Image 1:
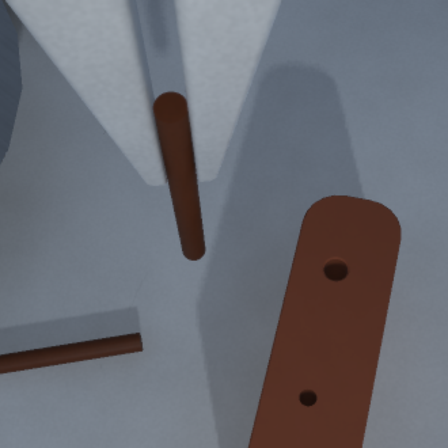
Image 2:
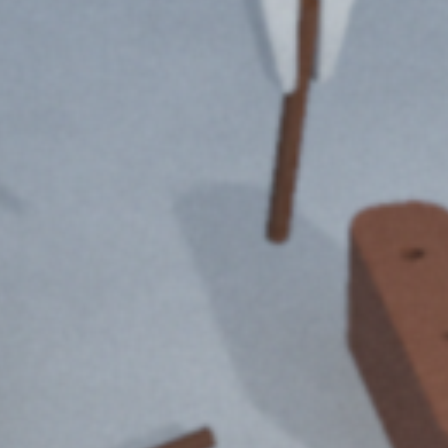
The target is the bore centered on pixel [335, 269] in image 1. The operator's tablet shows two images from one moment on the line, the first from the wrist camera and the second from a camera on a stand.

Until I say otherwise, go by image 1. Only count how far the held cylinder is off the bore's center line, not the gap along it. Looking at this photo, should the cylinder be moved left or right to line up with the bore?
It should be moved right.
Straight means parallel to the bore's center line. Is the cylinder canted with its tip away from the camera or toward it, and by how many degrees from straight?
Tip away from the camera, 6.8°
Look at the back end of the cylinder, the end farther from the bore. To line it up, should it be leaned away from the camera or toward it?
Away
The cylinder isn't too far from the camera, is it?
No, it isn't.
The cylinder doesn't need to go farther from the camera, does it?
Yes, it does.
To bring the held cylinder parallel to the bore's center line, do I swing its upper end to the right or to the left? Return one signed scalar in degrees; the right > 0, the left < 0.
-2.2
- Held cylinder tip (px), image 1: (193, 249)
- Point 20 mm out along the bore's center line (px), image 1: (345, 217)
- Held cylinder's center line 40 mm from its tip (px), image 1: (176, 142)
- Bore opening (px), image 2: (410, 251)
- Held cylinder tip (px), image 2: (277, 236)
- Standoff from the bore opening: 0.0111 m
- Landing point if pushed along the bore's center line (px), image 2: (275, 291)
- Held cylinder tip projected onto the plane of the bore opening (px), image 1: (199, 275)
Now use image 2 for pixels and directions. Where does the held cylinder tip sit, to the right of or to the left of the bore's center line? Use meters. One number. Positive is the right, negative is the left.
-0.0229
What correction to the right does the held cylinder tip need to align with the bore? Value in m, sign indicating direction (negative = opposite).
0.0229
